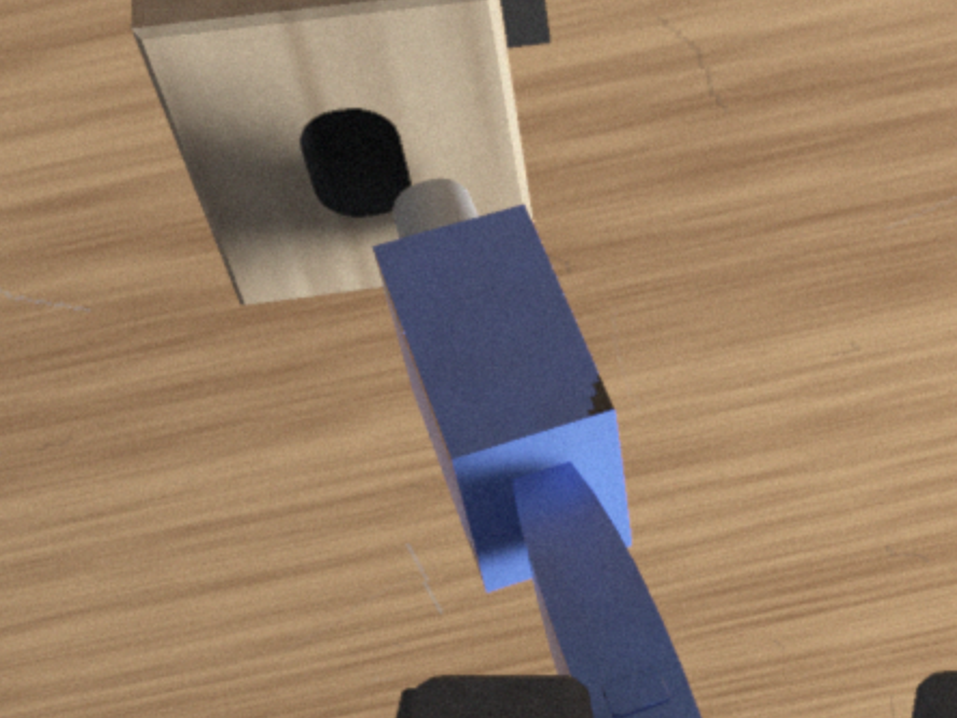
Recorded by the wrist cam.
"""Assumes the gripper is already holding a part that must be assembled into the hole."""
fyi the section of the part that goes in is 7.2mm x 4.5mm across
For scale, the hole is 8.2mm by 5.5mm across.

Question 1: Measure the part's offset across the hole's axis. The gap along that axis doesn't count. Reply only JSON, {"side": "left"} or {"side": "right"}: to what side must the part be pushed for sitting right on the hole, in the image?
{"side": "left"}
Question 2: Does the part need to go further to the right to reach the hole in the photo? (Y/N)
N
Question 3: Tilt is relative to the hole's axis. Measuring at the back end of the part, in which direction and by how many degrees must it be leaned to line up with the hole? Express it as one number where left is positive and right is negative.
+11.2°
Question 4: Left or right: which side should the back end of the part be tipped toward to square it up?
Left
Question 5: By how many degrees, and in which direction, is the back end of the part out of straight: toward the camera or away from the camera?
1.9°, toward the camera
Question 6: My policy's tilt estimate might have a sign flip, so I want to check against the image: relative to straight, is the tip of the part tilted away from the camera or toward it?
The tip is tilted away from the camera.
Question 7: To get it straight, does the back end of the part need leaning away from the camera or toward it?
Away from the camera
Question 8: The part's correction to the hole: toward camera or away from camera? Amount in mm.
Toward camera, 2.5 mm.
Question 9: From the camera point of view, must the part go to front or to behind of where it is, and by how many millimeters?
To front, 2.5 mm
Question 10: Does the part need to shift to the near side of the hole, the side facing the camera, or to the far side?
near
